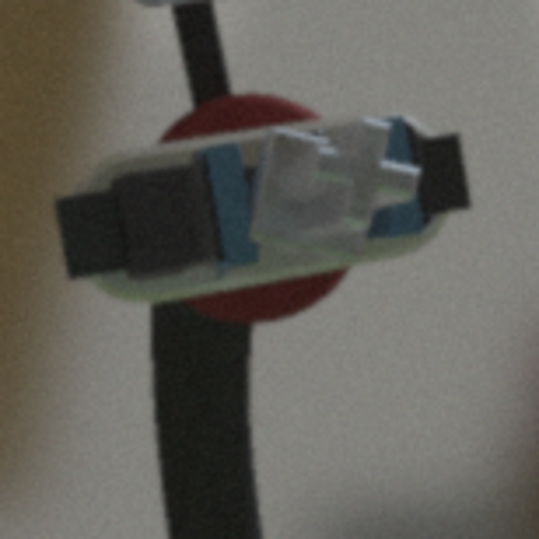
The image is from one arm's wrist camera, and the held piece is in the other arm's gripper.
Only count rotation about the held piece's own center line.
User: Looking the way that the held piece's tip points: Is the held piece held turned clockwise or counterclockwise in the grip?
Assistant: counterclockwise

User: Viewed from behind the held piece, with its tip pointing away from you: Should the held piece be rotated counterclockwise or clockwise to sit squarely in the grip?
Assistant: clockwise

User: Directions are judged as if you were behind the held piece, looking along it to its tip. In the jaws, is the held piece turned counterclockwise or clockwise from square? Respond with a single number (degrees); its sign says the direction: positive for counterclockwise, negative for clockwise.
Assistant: 22.1
